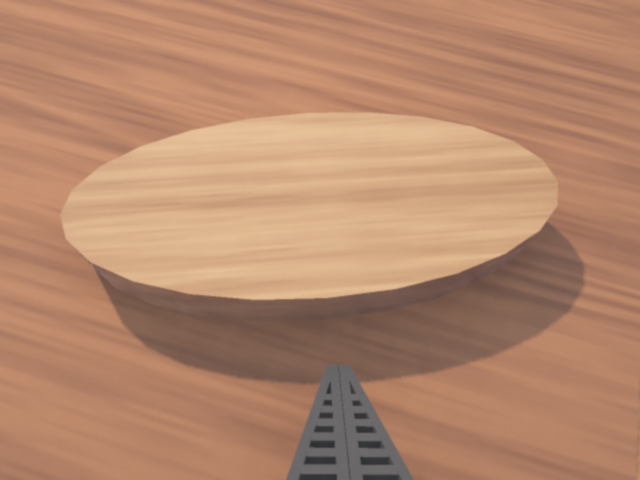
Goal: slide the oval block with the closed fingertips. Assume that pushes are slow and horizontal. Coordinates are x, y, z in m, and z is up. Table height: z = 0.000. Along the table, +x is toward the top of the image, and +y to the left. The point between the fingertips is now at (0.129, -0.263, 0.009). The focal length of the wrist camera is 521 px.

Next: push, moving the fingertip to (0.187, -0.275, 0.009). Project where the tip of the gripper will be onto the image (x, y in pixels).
(369, 225)

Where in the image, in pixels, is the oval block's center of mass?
(315, 214)

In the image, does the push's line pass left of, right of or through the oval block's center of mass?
Right of it

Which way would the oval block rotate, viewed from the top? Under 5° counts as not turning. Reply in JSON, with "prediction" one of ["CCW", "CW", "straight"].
{"prediction": "CCW"}

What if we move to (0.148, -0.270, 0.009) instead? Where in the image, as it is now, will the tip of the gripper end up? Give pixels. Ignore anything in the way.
(359, 330)
